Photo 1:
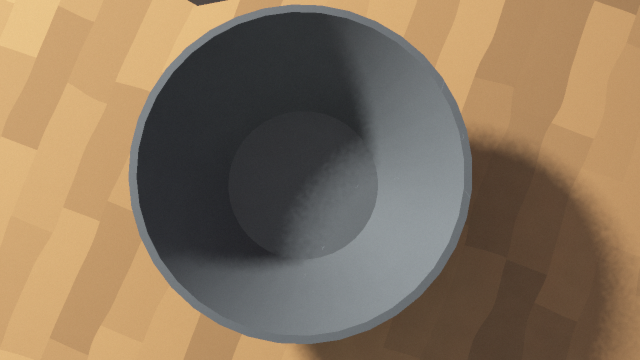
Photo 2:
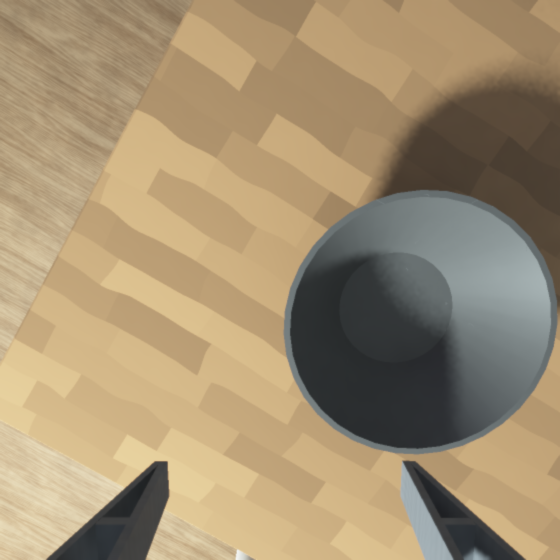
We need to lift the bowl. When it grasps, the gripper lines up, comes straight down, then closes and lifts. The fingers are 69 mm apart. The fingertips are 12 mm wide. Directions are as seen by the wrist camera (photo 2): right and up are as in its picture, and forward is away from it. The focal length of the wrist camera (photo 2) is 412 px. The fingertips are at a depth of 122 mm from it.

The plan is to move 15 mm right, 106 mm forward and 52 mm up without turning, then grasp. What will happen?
It swings in the fingers, since they grip too far from its center of mass.

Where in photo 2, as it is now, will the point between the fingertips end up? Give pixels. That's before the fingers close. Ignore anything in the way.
(309, 292)
